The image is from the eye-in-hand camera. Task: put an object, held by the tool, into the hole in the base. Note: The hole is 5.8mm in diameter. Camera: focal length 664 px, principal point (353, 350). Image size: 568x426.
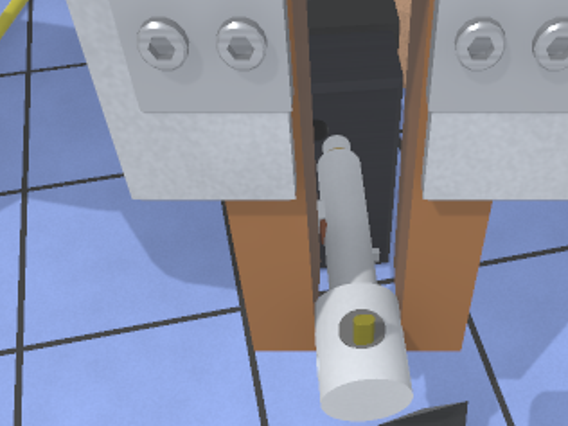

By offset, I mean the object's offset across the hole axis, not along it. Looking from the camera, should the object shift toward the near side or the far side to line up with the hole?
Far side
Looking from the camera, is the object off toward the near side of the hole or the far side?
Near side
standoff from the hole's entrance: 9.7 mm
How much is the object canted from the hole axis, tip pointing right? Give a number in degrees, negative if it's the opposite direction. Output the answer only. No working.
1
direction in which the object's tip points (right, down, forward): [-0.10, -0.85, 0.51]
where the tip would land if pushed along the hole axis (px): (331, 114)
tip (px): (336, 145)
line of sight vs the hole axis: 40°
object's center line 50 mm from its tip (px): (361, 355)
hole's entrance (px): (315, 130)
